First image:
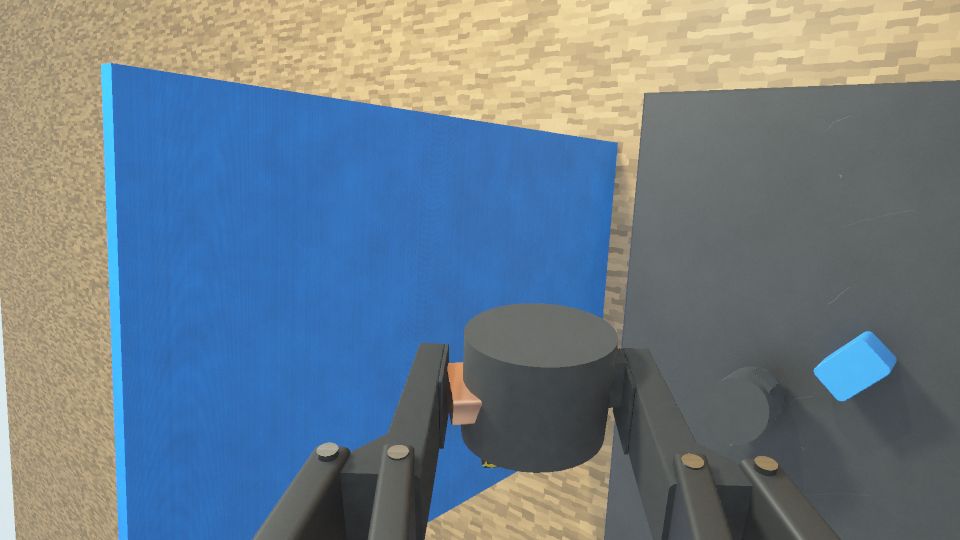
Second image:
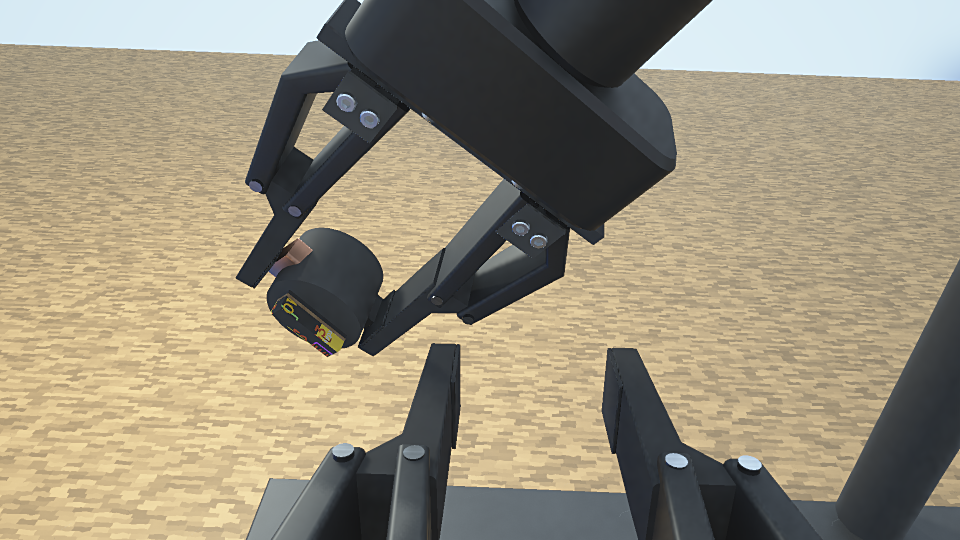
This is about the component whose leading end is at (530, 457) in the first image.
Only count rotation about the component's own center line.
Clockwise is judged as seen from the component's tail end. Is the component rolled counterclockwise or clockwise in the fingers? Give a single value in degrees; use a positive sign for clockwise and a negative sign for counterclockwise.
-11

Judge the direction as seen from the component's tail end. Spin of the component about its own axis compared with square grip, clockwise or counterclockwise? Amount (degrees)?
11° counterclockwise

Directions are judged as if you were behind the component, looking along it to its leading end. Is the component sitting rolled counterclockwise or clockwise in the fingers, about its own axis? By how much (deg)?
11° counterclockwise

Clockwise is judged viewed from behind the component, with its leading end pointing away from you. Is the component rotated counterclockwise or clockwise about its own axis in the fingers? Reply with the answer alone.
Counterclockwise
